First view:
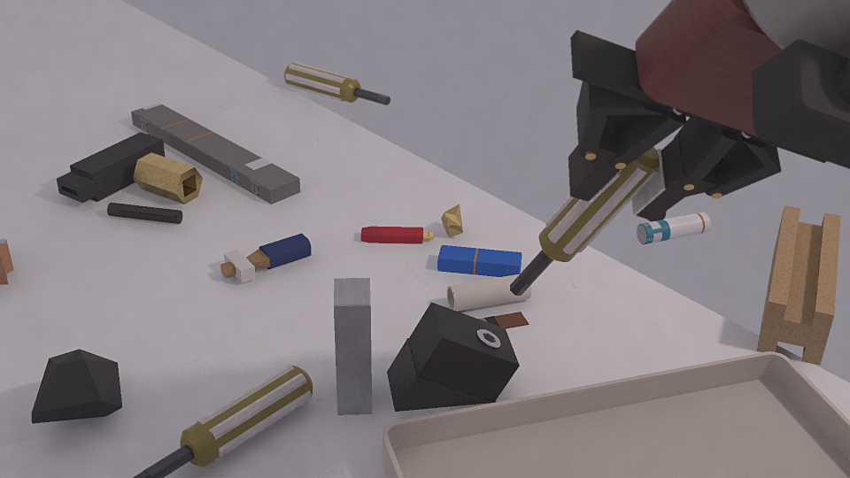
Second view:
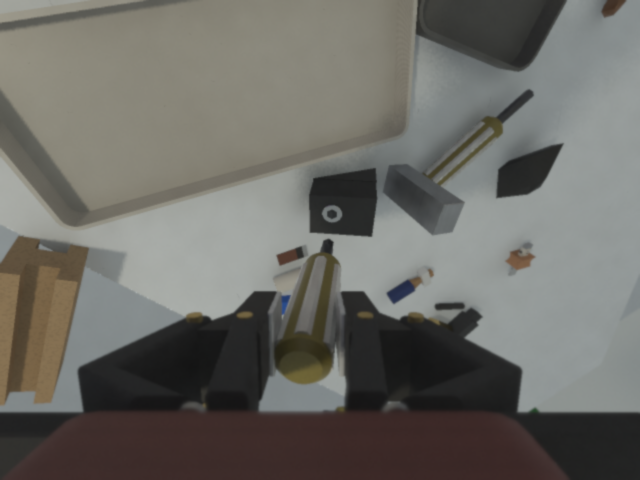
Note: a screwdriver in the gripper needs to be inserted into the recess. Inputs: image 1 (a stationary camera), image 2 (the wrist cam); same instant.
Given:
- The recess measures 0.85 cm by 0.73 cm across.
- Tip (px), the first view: (515, 290)
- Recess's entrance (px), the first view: (489, 337)
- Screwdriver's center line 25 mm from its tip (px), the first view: (542, 260)
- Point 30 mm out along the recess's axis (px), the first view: (518, 294)
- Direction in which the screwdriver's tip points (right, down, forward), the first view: [-0.50, 0.63, 0.59]
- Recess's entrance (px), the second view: (331, 214)
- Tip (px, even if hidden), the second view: (328, 243)
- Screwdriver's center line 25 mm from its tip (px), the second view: (324, 260)
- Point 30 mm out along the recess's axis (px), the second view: (328, 238)
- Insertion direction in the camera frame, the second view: [0.11, -0.61, 0.78]
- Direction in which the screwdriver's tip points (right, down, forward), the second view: [0.11, -0.40, 0.91]
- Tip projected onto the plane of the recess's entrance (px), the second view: (331, 219)
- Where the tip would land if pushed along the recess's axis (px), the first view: (487, 332)
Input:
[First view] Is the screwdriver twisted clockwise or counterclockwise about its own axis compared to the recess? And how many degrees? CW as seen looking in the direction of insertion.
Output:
5° clockwise
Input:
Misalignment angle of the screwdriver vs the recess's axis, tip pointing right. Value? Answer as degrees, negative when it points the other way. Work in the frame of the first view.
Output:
-7
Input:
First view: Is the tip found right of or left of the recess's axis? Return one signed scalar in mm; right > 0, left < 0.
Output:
-2.3
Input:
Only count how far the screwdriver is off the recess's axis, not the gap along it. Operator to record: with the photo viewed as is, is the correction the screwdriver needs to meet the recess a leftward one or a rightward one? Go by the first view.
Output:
Rightward
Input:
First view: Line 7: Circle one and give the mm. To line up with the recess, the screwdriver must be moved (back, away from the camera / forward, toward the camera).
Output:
Forward, toward the camera, 3.9 mm
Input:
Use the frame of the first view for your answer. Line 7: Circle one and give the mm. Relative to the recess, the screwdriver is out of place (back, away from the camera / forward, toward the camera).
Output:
Back, away from the camera, 3.9 mm
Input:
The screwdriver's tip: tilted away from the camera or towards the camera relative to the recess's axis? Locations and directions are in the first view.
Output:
Away
